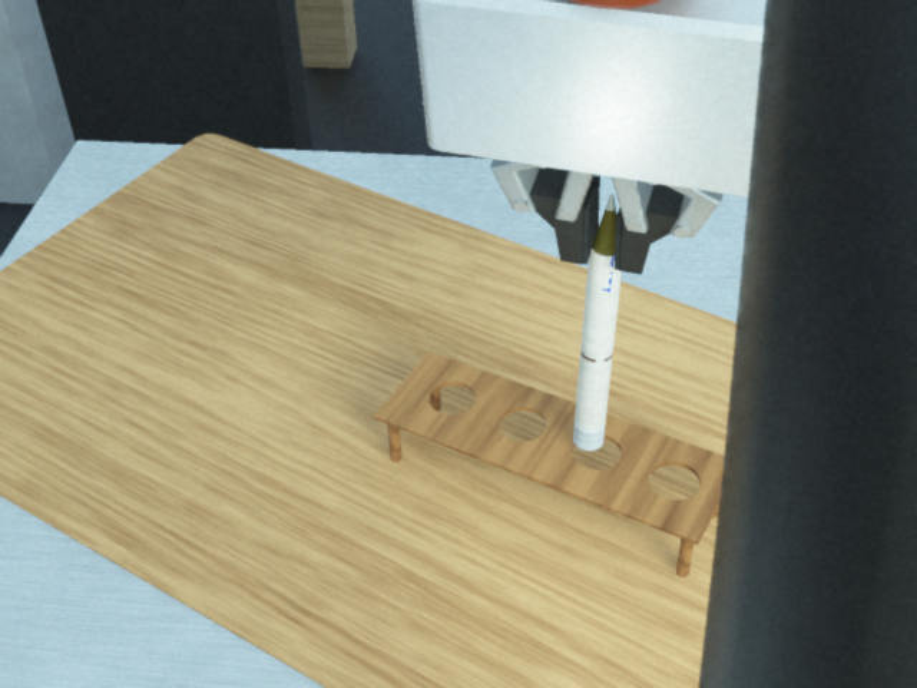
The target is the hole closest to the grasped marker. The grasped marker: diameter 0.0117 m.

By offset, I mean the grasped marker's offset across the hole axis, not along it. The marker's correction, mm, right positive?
3.7 mm

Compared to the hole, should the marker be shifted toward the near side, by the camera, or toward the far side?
Toward the near side, 1.4 mm.

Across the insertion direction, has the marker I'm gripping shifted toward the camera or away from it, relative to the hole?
It has shifted away from the camera.

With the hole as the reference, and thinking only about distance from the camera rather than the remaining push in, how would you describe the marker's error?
Further from the camera than the target

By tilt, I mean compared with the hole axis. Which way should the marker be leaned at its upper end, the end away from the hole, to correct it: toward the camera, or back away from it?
Toward the camera
